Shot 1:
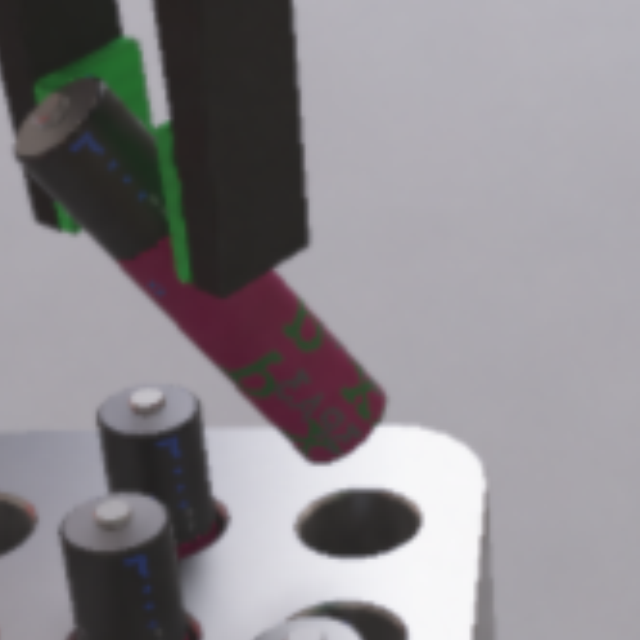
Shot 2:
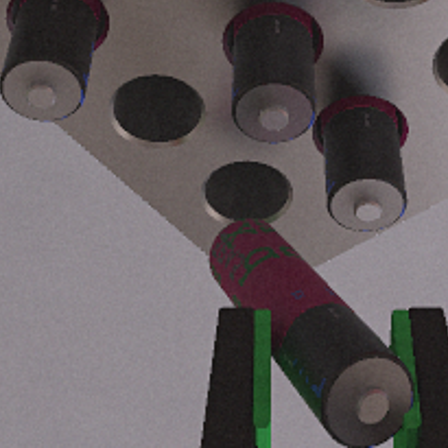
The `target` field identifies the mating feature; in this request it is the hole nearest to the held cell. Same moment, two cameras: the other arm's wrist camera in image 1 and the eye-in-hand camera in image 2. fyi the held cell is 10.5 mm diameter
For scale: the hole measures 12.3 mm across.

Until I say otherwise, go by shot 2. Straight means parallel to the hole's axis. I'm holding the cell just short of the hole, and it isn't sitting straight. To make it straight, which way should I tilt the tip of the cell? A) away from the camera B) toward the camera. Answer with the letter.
B

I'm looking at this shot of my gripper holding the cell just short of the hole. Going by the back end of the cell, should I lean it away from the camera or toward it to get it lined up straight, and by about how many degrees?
Away from the camera, 28°

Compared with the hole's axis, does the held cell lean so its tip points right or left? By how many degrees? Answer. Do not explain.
17 deg left

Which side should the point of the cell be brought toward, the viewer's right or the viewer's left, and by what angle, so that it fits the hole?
The viewer's right, 17°
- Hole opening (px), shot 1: x=359, y=522
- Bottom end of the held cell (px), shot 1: x=346, y=426
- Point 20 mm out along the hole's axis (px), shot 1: x=343, y=352
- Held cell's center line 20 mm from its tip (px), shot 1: x=222, y=294
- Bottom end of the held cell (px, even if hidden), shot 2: x=245, y=254
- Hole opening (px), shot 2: x=246, y=195
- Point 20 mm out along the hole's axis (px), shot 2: x=245, y=306
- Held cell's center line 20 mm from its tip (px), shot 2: x=293, y=311
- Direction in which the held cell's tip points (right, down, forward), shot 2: [-0.31, -0.09, 0.94]
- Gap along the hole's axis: 12 mm
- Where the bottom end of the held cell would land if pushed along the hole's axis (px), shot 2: x=246, y=191
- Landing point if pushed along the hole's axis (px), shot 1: x=355, y=525

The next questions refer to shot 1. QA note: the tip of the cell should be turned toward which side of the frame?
Left

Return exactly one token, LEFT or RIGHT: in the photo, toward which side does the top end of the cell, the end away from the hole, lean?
LEFT

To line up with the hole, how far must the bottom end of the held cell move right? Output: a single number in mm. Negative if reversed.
0
